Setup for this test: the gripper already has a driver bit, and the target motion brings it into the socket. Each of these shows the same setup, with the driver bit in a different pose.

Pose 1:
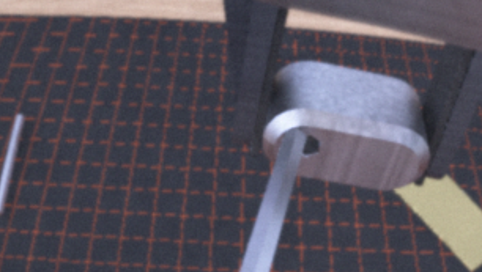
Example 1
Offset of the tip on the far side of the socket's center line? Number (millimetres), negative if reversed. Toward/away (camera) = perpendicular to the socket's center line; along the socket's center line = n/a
-2
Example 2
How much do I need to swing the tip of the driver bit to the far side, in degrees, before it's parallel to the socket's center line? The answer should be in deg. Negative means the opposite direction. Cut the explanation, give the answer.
-3.0
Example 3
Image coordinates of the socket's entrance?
[307, 146]

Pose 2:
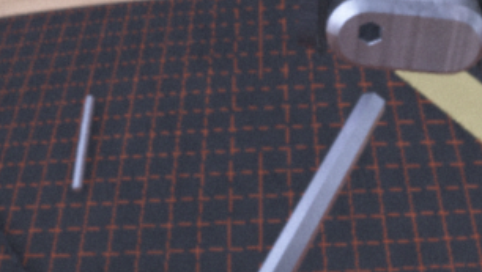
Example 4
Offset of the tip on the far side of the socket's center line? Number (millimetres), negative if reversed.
1
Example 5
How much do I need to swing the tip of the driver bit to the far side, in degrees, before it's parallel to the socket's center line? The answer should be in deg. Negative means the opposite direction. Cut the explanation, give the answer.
7.3
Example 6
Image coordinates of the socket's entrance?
[370, 33]

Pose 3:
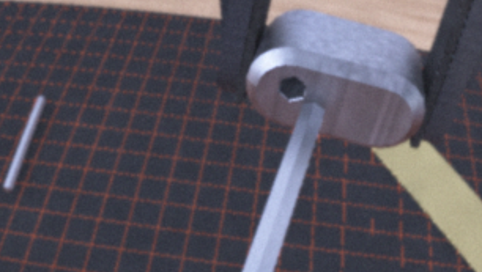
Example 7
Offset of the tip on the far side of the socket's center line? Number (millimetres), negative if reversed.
3
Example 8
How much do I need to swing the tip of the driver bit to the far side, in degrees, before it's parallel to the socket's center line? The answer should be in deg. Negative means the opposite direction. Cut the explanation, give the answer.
8.8
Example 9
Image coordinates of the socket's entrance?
[292, 88]
